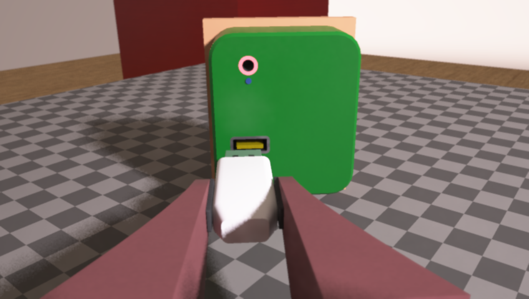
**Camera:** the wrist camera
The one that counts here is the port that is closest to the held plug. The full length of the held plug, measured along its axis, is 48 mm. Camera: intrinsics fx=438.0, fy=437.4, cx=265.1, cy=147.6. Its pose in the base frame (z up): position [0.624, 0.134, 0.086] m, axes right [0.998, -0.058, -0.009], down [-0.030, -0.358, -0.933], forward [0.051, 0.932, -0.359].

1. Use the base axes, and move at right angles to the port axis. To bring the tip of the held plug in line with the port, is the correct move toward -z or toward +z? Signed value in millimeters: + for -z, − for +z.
-0.3

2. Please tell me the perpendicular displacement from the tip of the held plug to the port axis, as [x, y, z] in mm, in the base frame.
[2.6, 0.0, 0.3]

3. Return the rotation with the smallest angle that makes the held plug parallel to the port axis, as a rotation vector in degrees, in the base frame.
[0, 0, 0]

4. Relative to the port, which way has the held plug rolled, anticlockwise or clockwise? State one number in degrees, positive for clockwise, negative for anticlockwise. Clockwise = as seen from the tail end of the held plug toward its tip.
0

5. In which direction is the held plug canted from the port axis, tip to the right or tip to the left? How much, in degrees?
0°

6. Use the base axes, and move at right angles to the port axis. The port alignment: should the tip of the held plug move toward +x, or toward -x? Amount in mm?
+x, 2.6 mm

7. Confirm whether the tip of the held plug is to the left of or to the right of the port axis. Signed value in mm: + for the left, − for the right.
2.6

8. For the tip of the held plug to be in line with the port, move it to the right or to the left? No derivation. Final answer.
Right

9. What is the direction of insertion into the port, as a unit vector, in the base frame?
[0.00, 1.00, 0.00]

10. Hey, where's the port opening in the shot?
[250, 145]

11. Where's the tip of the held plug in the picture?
[243, 155]

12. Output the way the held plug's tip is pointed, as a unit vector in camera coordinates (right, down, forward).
[-0.06, -0.36, 0.93]

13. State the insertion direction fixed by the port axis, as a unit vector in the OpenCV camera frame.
[-0.06, -0.36, 0.93]

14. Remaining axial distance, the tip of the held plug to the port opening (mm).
9.3 mm

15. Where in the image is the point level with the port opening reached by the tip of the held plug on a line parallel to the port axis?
[243, 146]
